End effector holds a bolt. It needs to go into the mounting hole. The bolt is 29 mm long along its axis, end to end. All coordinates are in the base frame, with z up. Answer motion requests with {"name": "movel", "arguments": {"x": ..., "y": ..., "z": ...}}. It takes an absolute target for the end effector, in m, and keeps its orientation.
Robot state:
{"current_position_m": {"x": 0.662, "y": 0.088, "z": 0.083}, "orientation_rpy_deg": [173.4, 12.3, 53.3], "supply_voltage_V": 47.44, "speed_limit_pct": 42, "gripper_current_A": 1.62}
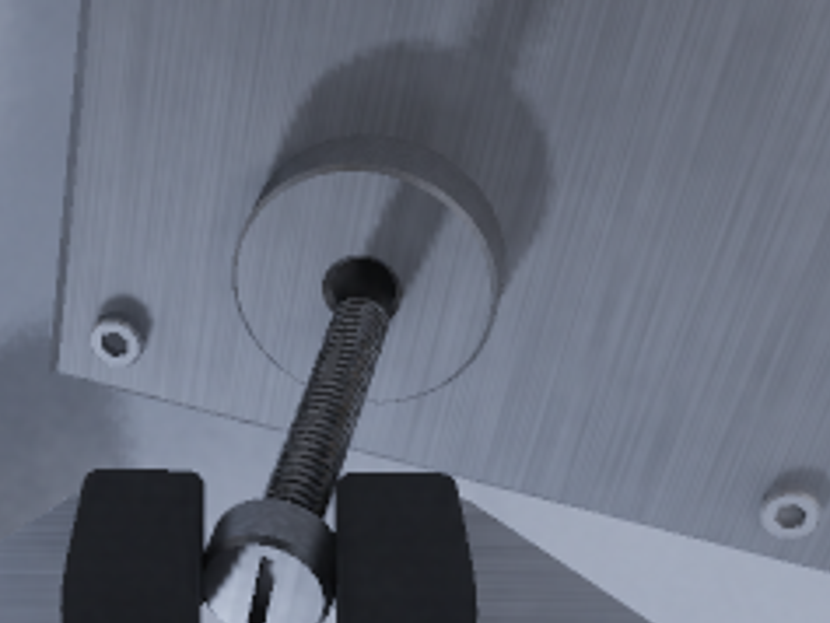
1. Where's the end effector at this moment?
{"x": 0.662, "y": 0.088, "z": 0.083}

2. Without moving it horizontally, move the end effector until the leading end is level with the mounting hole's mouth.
{"name": "movel", "arguments": {"x": 0.662, "y": 0.088, "z": 0.083}}

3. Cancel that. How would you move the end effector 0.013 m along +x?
{"name": "movel", "arguments": {"x": 0.675, "y": 0.088, "z": 0.083}}

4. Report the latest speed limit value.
42%
